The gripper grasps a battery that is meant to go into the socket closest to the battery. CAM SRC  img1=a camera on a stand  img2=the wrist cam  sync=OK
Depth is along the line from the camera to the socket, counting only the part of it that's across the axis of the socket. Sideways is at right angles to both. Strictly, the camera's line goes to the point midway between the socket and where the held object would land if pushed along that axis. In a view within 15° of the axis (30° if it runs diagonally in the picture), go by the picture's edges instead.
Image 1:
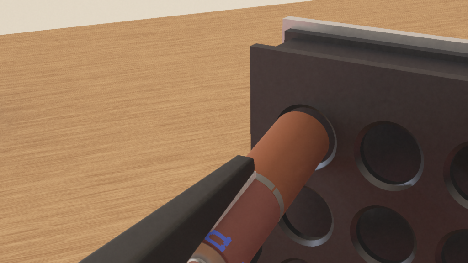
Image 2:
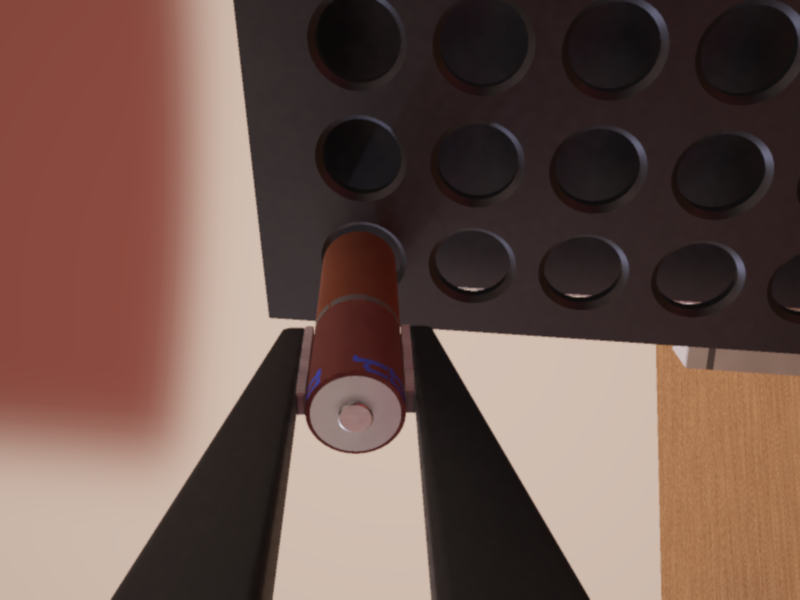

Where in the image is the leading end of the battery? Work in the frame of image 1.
(301, 137)
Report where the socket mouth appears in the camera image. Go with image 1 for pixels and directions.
(305, 137)
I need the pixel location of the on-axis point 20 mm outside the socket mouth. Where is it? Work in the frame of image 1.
(272, 160)
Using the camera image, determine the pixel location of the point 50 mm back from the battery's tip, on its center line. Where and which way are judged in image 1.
(227, 231)
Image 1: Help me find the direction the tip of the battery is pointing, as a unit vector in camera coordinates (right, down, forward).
[0.45, -0.48, 0.75]
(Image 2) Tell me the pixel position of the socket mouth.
(363, 260)
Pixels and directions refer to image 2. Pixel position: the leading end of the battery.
(359, 264)
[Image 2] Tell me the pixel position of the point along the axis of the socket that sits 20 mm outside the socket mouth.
(350, 303)
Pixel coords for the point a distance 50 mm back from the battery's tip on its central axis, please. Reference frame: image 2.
(356, 370)
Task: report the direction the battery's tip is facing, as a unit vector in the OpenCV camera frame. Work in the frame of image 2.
[-0.03, -0.46, 0.89]
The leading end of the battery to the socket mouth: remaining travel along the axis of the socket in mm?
1.7 mm
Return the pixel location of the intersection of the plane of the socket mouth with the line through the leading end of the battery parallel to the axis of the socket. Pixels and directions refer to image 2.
(360, 260)
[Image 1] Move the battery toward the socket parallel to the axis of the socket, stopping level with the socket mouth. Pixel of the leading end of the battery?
(304, 135)
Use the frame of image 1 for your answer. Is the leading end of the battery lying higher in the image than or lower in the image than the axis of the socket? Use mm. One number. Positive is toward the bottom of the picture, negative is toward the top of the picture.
-0.8
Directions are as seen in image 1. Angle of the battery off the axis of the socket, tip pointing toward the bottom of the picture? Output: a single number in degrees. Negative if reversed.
-11
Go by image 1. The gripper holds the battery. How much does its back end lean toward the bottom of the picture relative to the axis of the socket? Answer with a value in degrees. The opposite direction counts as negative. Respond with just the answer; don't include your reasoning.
11
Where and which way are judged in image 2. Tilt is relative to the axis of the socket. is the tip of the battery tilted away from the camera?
yes
